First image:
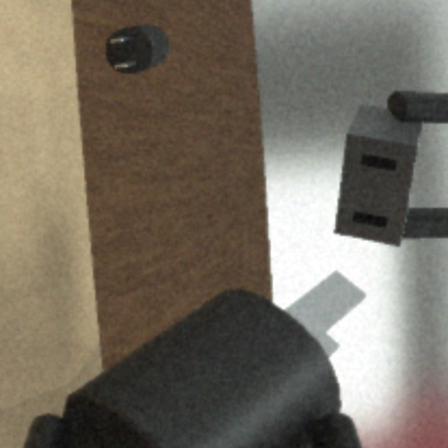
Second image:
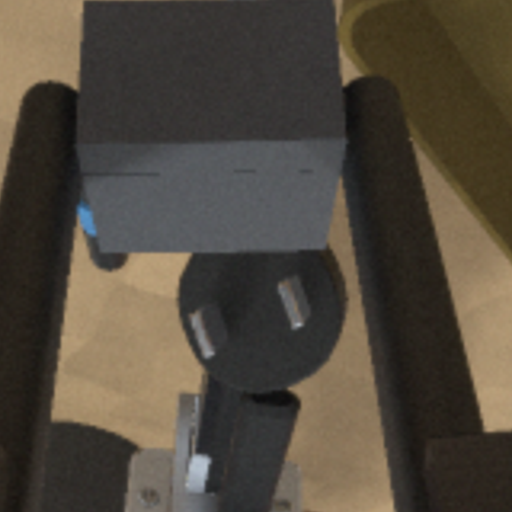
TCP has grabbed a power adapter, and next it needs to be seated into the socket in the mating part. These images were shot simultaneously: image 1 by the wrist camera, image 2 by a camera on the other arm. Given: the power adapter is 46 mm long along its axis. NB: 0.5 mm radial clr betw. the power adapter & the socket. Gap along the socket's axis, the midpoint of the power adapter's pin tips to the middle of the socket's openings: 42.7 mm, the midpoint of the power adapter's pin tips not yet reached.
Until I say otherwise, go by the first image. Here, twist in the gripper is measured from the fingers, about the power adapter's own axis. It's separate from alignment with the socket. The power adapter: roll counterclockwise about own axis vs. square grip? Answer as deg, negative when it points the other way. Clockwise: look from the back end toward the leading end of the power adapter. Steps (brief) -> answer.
Across its leading end, its midline runs from [323, 297] to [353, 322]
Square in the fingers, that would run from [322, 301] to [354, 318]
So it's rolled about 15° clockwise
=> -15
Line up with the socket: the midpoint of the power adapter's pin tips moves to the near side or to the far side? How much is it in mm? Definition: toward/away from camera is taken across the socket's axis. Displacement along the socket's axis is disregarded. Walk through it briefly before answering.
The first image: leading end at [338, 309], socket at [374, 191]
The second image: leading end at [245, 320], socket at [211, 187]
Let g be the gap along the axis, d the offset away from the first image's camera, and s the offset to the right in the first image
s ≈ 0.6 mm
In the first image it looks 19.6 mm out along the axis: 0.37 g + 0.93 d = 19.6
In the second image it looks 18.2 mm out along the axis: 0.43 g - 0.13 d + 0.9 s = 18.2
Solving: g = 42.3 mm, d = 4.2 mm
=> Near side, 4.2 mm
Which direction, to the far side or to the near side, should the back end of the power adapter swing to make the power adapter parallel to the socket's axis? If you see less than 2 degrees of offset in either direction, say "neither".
Near side
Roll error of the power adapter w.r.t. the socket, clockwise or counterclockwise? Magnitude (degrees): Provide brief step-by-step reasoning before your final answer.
Across its leading end, its midline runs from [323, 297] to [353, 322]
Matched to the socket, that would run from [322, 301] to [354, 318]
So it's rolled about 17° clockwise
=> Clockwise, 17 degrees
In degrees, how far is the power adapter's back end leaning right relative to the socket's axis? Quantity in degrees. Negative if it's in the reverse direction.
-23
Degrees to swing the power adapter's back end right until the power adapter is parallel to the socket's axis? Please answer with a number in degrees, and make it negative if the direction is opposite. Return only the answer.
+23
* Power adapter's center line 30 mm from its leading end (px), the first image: [212, 411]
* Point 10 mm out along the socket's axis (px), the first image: [368, 209]
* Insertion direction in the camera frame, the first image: [0.33, -0.44, 0.84]
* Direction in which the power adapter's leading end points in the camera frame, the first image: [0.69, -0.44, 0.57]
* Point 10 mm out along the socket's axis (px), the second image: [212, 225]
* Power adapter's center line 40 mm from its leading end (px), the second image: [272, 295]
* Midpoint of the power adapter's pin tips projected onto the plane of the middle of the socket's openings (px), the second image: [253, 186]
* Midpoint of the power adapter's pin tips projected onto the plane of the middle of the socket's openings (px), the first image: [371, 210]
